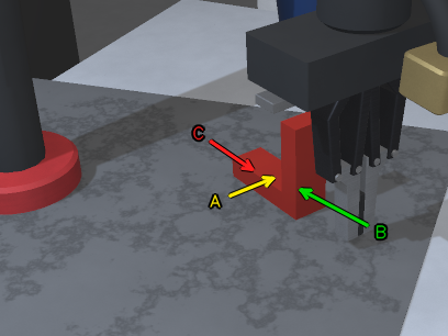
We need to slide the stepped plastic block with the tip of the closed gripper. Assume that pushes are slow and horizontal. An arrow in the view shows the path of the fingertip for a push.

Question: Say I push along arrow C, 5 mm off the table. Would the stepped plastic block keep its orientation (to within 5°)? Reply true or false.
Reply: true
